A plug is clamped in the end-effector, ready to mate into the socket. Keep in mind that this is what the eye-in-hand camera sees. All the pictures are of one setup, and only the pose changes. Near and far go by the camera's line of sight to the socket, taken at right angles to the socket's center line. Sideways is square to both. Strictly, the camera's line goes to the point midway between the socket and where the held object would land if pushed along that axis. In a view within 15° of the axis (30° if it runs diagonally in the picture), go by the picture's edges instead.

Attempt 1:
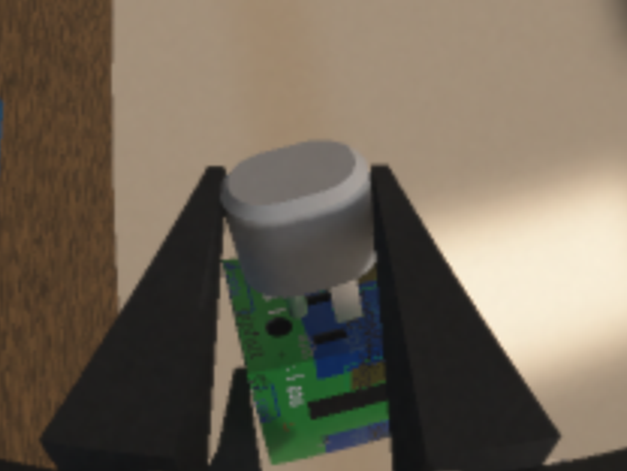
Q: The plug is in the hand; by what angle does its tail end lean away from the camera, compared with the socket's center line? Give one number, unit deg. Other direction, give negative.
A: 2
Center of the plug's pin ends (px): [322, 306]
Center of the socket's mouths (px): [302, 321]
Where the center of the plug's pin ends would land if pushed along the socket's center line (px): [322, 314]

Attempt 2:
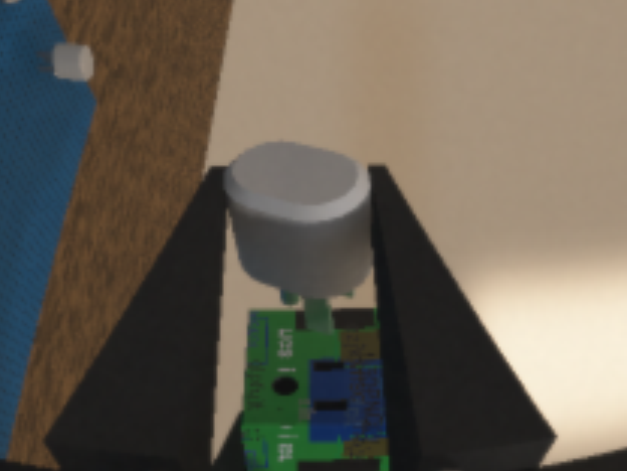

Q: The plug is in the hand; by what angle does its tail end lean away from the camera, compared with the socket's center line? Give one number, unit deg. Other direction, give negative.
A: -1
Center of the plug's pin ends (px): [312, 306]
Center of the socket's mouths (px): [309, 385]
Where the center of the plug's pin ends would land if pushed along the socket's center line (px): [311, 348]

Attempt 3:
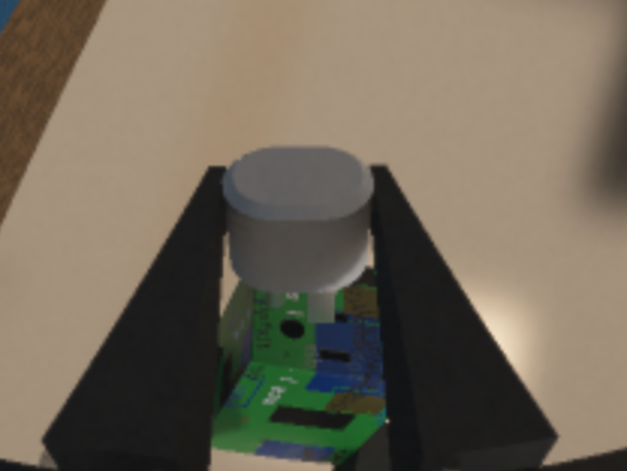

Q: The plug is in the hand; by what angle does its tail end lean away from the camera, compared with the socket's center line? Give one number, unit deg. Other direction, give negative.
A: -9
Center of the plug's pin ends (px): [298, 301]
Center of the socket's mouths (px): [314, 332]
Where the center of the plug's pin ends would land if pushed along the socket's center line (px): [291, 314]

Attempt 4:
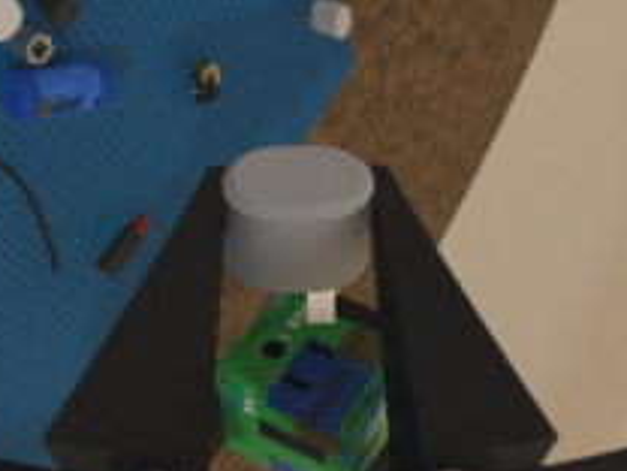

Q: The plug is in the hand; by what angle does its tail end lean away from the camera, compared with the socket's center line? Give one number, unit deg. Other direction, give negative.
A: -2
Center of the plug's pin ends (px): [298, 301]
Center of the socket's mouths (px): [292, 358]
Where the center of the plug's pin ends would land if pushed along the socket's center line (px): [297, 351]

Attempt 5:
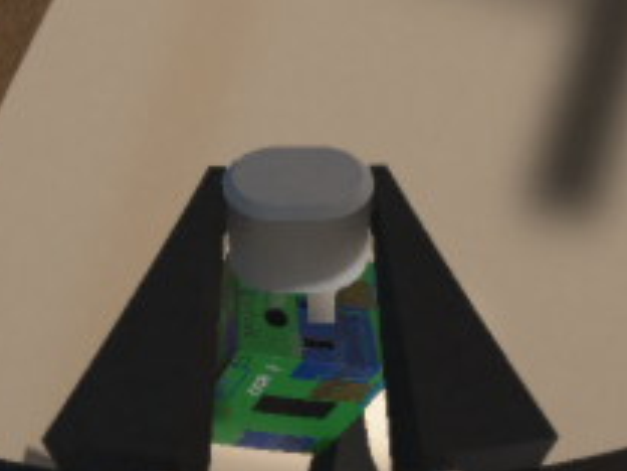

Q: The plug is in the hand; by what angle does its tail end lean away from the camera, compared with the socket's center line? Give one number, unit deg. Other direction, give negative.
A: -12
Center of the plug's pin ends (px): [298, 301]
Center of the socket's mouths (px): [297, 321]
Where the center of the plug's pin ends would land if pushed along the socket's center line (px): [287, 319]

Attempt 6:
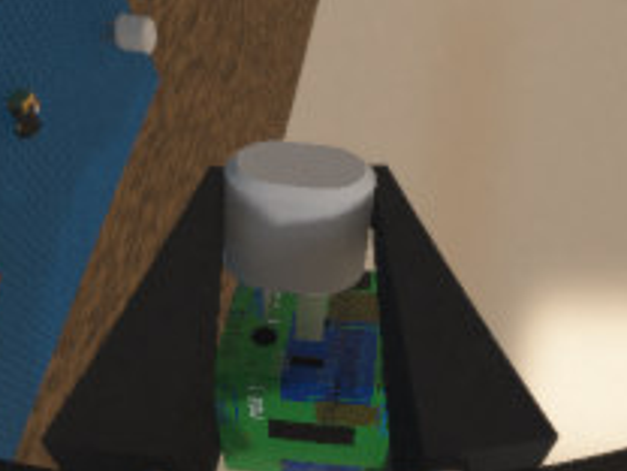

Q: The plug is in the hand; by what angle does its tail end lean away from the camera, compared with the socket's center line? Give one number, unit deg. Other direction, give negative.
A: 7
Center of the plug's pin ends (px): [289, 318]
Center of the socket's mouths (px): [288, 339]
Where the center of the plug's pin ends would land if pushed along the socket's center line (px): [289, 331]

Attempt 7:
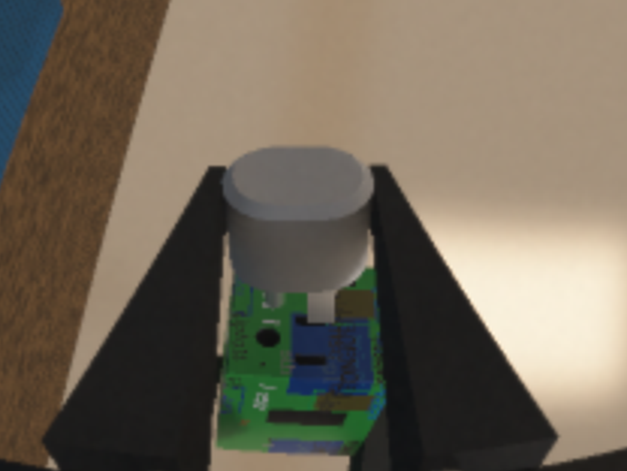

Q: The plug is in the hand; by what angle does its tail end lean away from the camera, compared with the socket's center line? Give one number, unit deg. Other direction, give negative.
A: 0
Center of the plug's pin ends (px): [298, 301]
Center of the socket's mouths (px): [290, 338]
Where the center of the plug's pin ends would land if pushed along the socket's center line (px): [290, 333]
